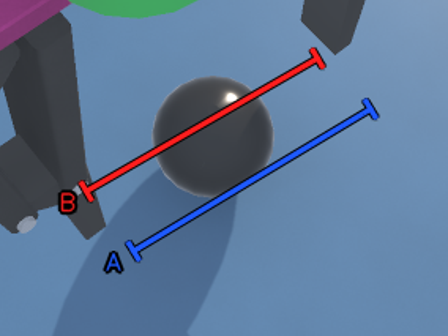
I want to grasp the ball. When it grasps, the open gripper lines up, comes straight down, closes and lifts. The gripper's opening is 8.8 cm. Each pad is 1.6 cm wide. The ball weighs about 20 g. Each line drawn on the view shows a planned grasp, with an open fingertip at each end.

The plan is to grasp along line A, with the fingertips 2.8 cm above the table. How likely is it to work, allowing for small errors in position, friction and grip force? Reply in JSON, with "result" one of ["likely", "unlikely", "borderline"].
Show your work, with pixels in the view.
Open fingertips: [133, 251] and [370, 109]
Way in: clear.
The fingers overlap it by 0.6 cm from their tips.
They meet a corner or a slope.
That's too steep for friction to hold.
Answer: {"result": "unlikely"}
